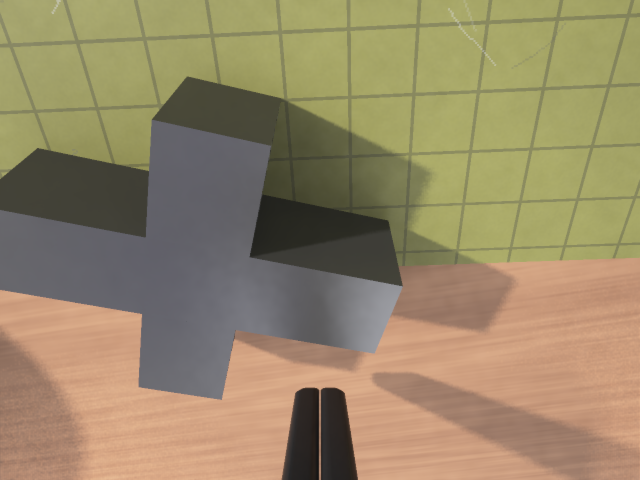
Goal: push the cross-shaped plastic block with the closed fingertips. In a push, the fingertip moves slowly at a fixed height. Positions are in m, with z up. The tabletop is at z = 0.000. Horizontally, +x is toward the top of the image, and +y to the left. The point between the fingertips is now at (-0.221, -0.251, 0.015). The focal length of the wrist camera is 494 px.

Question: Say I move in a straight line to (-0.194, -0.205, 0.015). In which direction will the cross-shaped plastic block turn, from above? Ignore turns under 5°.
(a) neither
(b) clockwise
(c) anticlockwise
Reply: b
